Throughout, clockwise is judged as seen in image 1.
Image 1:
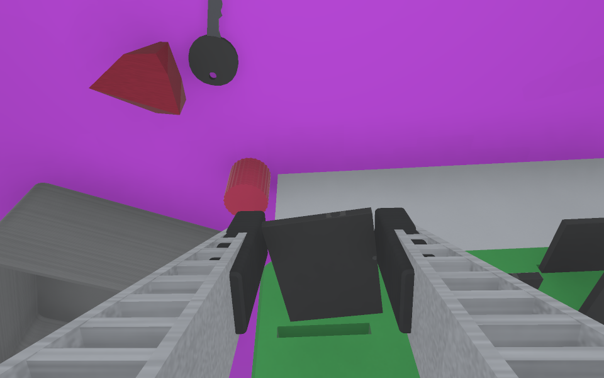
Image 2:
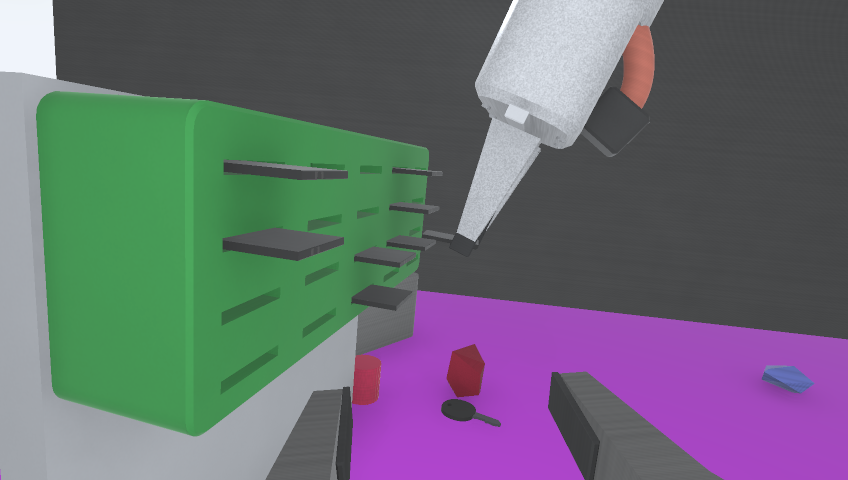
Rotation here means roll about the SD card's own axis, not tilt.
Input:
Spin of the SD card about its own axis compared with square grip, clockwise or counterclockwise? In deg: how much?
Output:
clockwise, 0.3°

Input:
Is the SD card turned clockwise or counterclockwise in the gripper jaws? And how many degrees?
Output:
clockwise, 0.3°
